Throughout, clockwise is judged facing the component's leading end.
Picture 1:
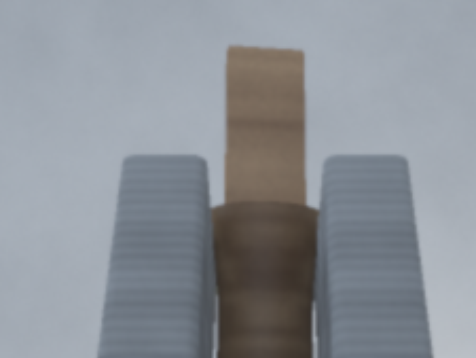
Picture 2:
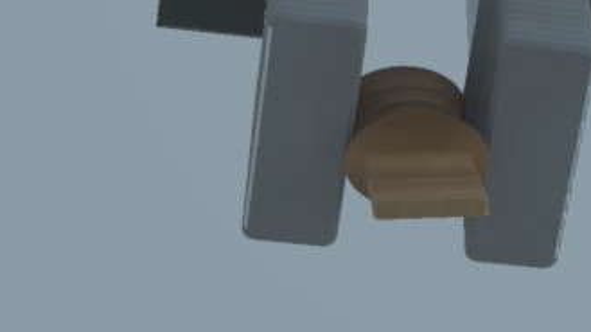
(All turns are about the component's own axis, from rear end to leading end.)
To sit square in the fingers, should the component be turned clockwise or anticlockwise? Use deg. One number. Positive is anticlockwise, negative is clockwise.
-8
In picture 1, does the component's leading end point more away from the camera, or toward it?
away
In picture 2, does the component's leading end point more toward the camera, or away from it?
toward
